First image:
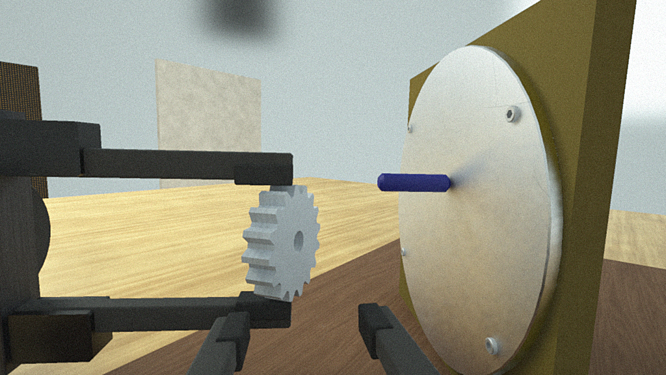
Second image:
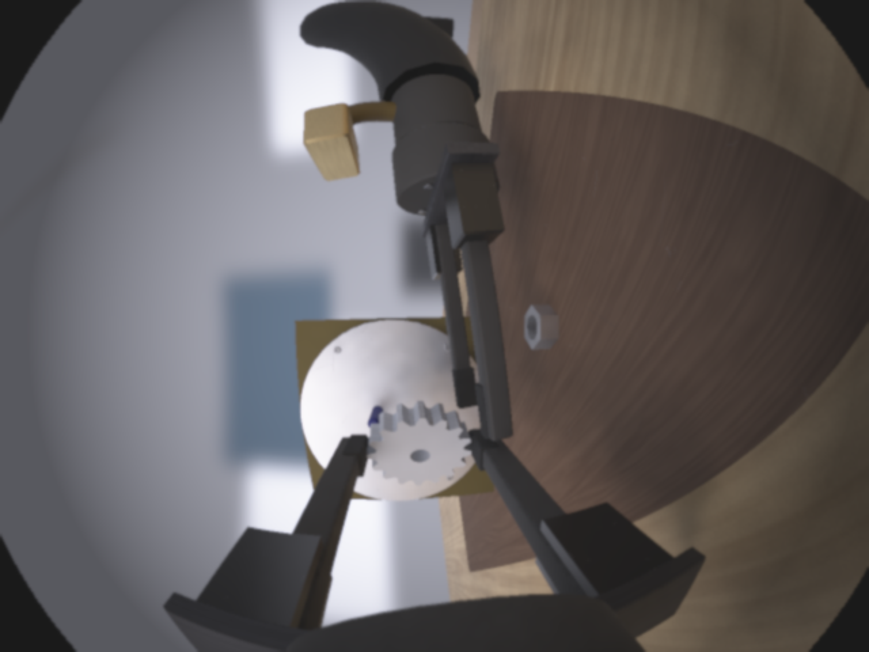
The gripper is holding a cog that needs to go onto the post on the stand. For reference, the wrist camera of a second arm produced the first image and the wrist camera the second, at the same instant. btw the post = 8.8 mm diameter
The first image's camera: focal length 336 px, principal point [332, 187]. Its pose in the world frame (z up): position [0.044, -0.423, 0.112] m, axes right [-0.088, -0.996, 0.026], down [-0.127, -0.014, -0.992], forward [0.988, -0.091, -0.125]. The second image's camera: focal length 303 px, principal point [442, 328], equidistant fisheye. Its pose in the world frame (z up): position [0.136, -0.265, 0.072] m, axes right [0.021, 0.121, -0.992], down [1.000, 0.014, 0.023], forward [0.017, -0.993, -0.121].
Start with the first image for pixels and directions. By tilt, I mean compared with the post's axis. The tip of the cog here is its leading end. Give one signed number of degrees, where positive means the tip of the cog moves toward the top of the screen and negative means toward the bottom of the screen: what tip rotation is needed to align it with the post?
3
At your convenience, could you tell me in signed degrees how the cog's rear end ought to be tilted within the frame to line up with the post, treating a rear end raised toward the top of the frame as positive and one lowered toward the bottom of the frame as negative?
-3°
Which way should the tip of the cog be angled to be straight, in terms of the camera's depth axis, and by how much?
Away from the camera, 25°
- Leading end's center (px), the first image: [298, 241]
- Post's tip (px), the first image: [378, 182]
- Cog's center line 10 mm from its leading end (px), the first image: [279, 239]
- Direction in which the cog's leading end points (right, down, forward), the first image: [0.94, 0.04, -0.34]
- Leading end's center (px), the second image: [418, 438]
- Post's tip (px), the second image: [373, 424]
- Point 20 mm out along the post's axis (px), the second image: [370, 435]
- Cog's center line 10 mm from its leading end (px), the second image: [419, 452]
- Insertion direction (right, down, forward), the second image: [-0.12, -0.01, 0.99]
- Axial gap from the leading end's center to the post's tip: 38 mm
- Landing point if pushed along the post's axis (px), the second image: [415, 417]
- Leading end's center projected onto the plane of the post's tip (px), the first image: [377, 241]
